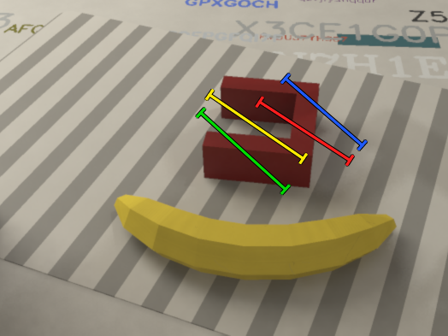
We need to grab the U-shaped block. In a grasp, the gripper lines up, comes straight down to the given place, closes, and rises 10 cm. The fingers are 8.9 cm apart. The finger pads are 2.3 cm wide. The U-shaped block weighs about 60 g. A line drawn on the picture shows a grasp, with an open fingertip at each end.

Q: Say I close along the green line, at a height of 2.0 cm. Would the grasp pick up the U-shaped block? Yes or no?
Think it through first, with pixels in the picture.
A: Open fingertips: [200, 112] and [285, 189]
Way in: clear.
The fingers overlap it by 0.6 cm from their tips.
Width at the pads: 4.0 cm
Once gripped, the pads press on it head-on.
Weight: about 60 g
Center of mass: [274, 129], 3.5 cm horizontally from the middle of where it's gripped
The pads can hold that.
Answer: Yes
